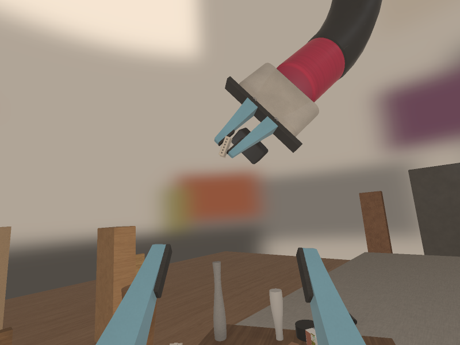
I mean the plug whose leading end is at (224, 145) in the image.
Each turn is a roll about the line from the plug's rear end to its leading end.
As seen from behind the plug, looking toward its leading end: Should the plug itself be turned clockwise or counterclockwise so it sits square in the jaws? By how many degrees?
Counterclockwise, 23°
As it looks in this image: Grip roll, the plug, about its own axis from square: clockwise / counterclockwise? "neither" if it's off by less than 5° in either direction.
Counterclockwise
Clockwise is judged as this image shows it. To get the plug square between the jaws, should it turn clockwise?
Yes
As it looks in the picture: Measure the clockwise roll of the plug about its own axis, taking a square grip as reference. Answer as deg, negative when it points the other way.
-23
